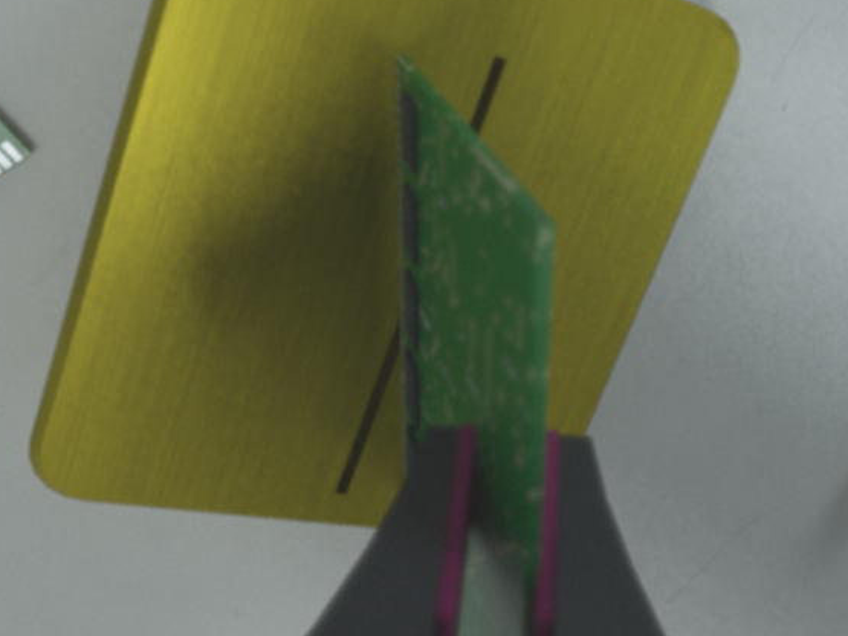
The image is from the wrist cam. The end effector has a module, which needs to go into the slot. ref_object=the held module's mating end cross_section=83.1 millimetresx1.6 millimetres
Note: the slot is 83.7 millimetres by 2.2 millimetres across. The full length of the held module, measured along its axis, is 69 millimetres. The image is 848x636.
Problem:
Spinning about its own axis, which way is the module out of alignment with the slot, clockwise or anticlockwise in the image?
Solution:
It's out anticlockwise.
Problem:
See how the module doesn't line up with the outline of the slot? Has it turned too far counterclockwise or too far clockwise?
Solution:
counterclockwise
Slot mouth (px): (416, 287)
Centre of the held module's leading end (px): (404, 299)
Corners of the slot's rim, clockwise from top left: (491, 63), (504, 67), (349, 488), (337, 486)
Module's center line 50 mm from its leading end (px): (480, 490)
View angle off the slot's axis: 28.3°
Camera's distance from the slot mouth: 15.4 cm
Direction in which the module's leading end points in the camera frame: [-0.32, -0.32, 0.89]
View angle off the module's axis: 28.7°
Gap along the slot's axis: 2.2 mm
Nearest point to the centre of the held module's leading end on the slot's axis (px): (418, 293)
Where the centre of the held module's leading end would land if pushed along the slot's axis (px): (402, 293)
